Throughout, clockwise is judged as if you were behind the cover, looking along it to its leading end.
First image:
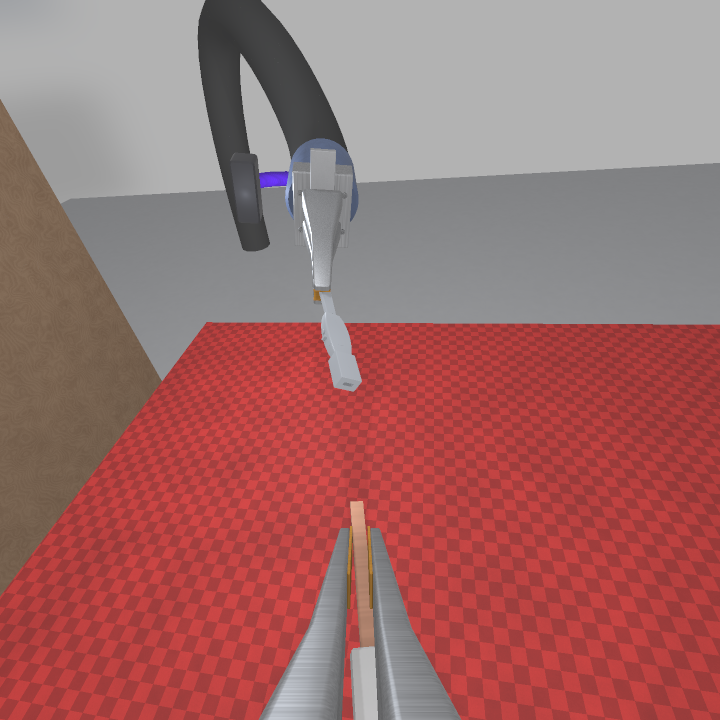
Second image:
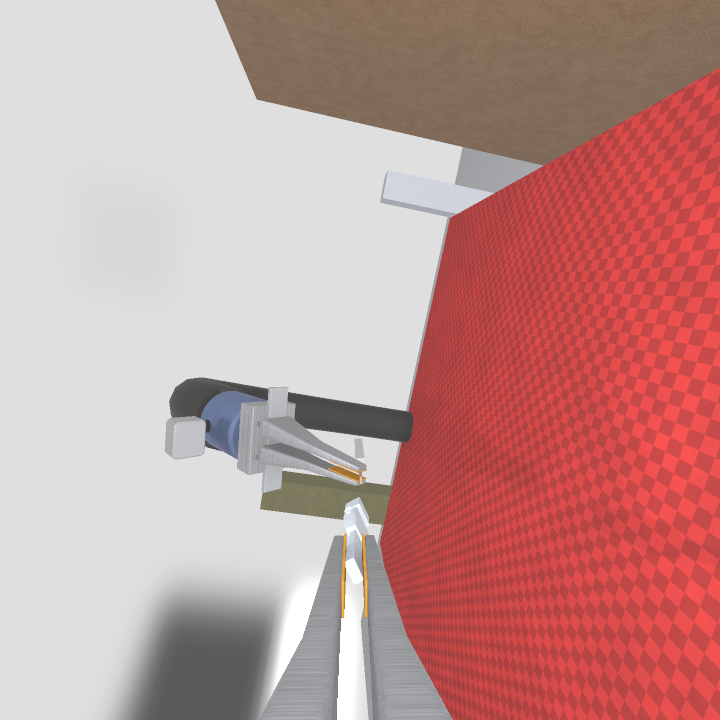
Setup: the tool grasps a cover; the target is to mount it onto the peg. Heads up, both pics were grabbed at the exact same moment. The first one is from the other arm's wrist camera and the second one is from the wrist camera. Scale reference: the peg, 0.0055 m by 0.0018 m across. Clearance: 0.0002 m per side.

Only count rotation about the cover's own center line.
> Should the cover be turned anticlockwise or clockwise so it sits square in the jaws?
Clockwise

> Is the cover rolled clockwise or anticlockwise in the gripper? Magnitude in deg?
Anticlockwise, 26 deg
